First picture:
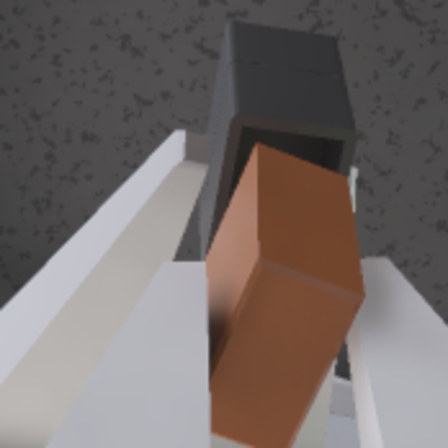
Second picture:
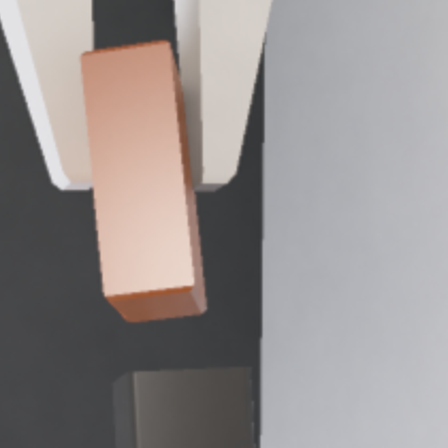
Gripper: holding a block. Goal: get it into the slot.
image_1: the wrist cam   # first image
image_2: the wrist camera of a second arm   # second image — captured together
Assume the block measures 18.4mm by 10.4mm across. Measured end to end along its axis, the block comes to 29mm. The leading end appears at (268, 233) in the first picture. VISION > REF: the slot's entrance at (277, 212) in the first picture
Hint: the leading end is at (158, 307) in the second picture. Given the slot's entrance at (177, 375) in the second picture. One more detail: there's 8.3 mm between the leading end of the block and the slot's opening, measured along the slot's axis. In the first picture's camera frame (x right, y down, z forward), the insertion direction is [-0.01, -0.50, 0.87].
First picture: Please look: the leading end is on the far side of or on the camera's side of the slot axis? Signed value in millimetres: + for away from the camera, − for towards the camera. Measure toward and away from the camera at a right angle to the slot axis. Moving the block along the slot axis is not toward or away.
-2.0
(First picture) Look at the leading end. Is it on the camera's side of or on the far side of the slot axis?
camera's side
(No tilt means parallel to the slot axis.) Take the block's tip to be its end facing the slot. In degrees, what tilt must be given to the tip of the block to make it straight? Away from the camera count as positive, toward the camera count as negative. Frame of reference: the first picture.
-4°
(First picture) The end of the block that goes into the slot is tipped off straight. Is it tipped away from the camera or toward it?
away
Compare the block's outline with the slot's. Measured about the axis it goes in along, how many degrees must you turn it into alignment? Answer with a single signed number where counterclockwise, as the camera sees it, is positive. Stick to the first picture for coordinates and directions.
+13 degrees
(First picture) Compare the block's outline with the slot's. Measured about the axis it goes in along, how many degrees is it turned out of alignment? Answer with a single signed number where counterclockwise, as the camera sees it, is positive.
-13 degrees
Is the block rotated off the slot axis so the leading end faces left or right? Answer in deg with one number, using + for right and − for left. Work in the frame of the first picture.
1
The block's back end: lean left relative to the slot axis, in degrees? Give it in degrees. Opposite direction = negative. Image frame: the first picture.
1
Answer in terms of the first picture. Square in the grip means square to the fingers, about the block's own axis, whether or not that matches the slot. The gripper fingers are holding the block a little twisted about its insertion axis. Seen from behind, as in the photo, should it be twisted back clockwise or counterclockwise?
Counterclockwise
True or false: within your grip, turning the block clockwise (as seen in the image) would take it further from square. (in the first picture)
True
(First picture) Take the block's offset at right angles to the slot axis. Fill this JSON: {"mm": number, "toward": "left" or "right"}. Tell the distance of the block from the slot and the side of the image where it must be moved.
{"mm": 1.2, "toward": "right"}
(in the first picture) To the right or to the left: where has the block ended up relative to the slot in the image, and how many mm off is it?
To the left, 1.2 mm
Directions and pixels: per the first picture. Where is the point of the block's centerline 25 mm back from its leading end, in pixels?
(271, 344)
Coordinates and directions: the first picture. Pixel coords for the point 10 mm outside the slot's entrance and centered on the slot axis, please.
(282, 256)
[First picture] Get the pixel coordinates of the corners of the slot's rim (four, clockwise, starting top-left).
(242, 125), (345, 140), (311, 294), (212, 280)
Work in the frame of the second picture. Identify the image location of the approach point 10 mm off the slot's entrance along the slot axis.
(173, 291)
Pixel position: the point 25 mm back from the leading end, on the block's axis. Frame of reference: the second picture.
(137, 102)
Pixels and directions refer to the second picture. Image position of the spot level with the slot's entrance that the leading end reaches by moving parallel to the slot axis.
(162, 377)
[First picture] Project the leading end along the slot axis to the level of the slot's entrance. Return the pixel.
(265, 197)
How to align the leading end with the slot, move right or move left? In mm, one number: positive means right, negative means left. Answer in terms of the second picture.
1.8
